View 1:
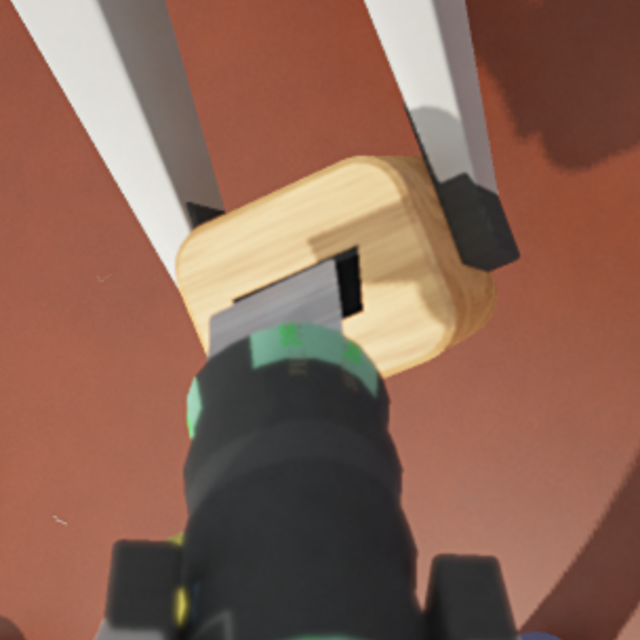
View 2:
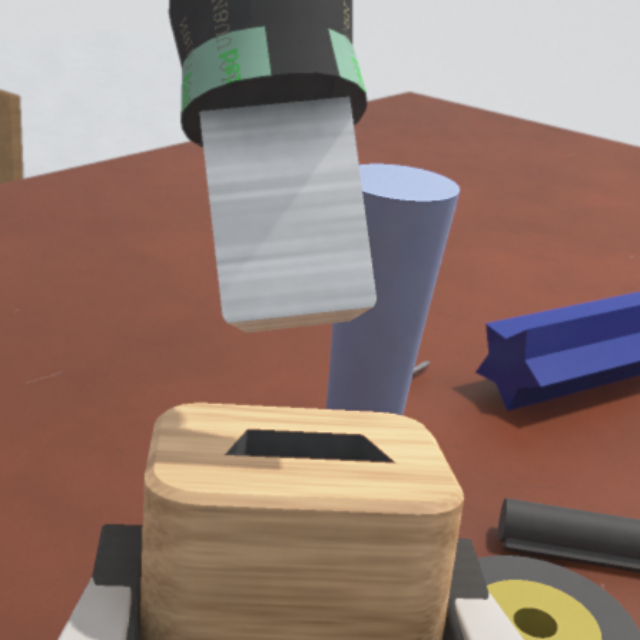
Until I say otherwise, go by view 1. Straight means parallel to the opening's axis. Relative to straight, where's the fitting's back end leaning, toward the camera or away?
It's leaning toward the camera.
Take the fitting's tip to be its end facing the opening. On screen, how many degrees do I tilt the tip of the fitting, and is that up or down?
27°, down
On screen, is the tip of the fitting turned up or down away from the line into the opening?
up
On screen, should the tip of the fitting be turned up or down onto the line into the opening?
down
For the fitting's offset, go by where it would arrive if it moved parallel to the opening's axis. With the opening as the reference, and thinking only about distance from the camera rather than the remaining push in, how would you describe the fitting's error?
Closer to the camera than the target
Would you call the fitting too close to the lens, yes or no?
Yes
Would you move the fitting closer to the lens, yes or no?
No
